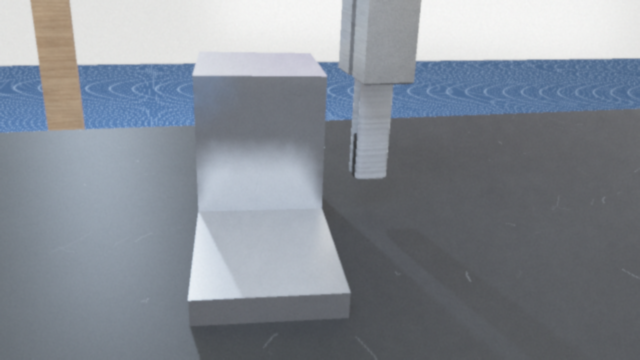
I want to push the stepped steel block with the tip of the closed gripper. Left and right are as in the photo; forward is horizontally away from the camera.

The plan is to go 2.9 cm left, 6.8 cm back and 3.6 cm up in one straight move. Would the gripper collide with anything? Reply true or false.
true
